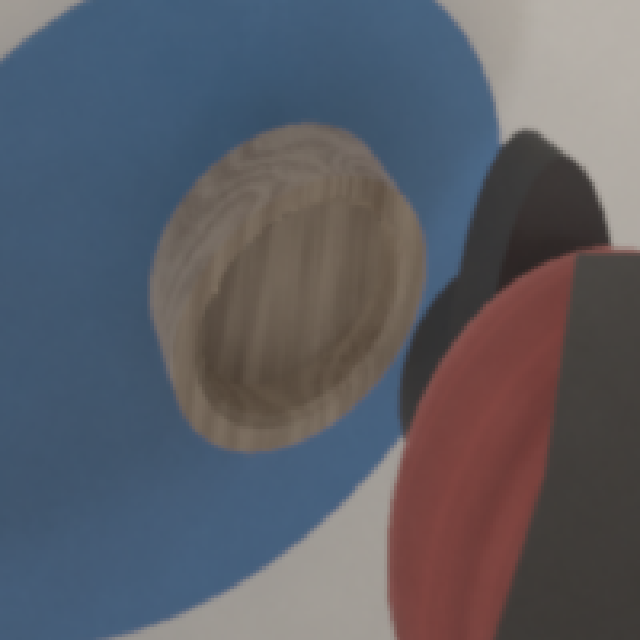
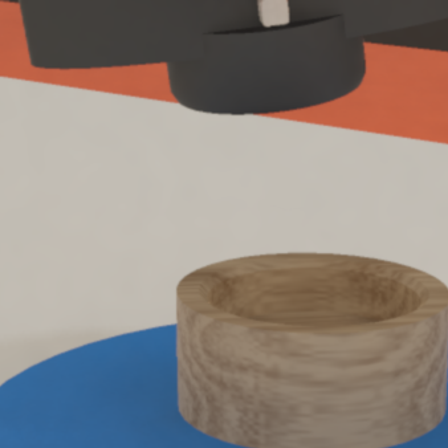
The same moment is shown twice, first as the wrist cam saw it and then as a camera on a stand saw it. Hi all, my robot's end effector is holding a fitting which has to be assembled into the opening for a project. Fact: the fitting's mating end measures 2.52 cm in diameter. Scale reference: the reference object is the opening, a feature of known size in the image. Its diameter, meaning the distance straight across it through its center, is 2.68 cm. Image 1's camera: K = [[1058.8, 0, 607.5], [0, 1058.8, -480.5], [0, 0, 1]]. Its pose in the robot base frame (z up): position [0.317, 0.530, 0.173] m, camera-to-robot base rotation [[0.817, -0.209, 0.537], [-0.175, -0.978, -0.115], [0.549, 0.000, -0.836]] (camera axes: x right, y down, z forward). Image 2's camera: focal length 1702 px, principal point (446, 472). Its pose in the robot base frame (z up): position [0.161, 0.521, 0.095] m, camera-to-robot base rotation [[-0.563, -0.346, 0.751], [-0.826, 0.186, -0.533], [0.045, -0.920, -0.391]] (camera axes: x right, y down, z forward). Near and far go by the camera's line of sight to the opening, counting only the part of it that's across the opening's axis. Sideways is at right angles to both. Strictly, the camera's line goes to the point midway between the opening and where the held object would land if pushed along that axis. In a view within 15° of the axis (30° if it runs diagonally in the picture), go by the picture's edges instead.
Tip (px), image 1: (491, 360)
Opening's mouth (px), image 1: (307, 310)
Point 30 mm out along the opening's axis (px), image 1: (392, 479)
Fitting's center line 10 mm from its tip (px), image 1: (526, 405)
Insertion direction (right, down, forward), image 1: [-0.55, 0.00, 0.84]
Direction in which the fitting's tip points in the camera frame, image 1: [-0.51, 0.14, 0.85]
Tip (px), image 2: (269, 87)
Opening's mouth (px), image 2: (314, 290)
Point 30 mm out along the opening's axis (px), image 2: (318, 47)
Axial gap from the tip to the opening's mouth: 22.3 mm
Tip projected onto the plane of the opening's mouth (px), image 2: (268, 256)
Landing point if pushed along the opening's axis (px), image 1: (419, 256)
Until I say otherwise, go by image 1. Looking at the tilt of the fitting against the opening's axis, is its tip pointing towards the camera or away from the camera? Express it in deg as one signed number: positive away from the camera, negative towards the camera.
8
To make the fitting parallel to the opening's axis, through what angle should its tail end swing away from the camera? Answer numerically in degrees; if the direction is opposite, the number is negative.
8
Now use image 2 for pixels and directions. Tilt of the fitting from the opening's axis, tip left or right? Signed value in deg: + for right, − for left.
7
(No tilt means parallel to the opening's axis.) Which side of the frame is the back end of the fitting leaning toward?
Left
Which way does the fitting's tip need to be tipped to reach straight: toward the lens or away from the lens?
Toward the lens, by 5°.
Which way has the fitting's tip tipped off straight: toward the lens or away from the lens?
Away from the lens, by 5°.
